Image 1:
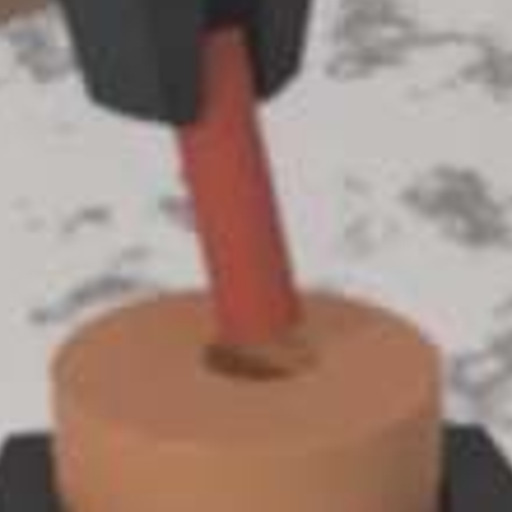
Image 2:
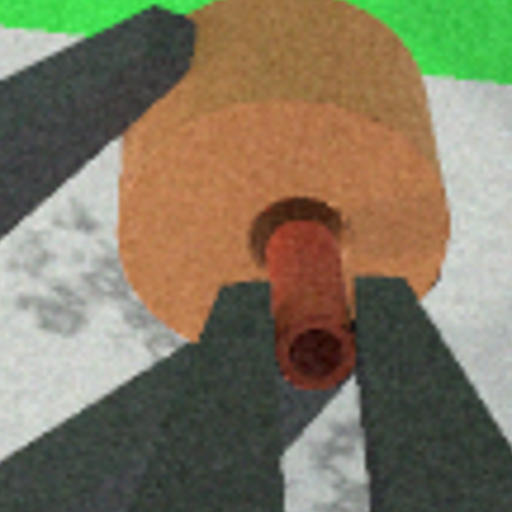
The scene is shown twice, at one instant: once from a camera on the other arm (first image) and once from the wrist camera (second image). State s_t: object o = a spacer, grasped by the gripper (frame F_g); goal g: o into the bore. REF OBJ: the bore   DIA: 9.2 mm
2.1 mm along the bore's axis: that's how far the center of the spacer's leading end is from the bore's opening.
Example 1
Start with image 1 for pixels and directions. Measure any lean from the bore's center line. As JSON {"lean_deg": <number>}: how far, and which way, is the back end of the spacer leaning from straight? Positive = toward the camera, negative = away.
{"lean_deg": -12}
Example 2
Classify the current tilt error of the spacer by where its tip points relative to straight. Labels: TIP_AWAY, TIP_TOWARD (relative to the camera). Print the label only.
TIP_TOWARD
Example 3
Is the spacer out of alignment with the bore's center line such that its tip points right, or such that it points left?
Right
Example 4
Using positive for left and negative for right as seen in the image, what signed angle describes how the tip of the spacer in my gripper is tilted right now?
-13°
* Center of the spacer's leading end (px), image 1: (262, 329)
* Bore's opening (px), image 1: (260, 353)
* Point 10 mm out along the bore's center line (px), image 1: (260, 237)
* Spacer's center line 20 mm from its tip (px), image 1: (207, 83)
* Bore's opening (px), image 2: (299, 239)
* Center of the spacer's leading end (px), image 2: (302, 253)
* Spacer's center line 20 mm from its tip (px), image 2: (313, 336)
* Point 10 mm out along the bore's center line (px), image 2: (304, 305)
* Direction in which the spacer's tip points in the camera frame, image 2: [0.00, -0.35, 0.94]
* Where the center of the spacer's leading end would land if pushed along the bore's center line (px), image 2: (301, 240)
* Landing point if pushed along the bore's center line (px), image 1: (262, 353)
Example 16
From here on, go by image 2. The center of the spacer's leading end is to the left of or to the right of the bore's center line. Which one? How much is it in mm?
Right, 0.2 mm
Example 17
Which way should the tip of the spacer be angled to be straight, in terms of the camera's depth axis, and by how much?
Toward the camera, 18°
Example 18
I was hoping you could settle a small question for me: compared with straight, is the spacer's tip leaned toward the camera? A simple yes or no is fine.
No
